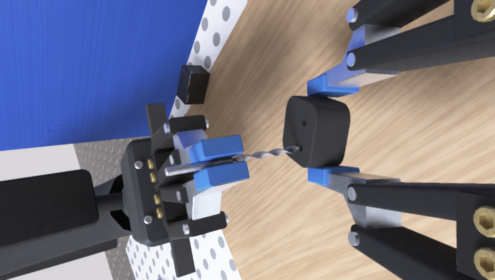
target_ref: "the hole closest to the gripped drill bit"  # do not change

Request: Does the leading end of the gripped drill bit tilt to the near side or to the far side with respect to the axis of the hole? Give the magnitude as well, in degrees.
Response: Far side, 9°
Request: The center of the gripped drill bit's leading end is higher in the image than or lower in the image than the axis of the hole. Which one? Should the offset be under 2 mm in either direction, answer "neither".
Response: neither
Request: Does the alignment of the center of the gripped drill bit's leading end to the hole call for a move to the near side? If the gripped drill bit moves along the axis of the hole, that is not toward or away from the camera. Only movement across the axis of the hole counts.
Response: Yes
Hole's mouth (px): (300, 147)
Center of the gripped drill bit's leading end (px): (297, 148)
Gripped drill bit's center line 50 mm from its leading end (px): (186, 168)
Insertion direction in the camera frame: [0.95, -0.02, 0.32]
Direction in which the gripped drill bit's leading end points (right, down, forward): [0.88, -0.13, 0.46]
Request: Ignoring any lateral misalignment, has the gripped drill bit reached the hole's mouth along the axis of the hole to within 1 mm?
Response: Yes
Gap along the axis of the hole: 0.3 mm
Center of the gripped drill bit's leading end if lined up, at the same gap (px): (300, 147)
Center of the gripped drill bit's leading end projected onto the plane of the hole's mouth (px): (298, 148)
